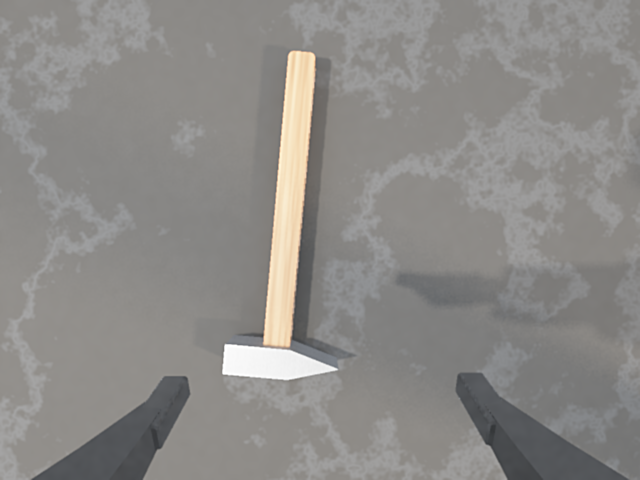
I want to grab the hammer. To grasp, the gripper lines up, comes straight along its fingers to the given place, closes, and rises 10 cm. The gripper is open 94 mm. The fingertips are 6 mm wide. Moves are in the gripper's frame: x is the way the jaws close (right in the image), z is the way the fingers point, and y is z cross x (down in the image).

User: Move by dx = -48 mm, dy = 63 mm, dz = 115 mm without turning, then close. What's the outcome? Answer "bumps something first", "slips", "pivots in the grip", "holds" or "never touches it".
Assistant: holds
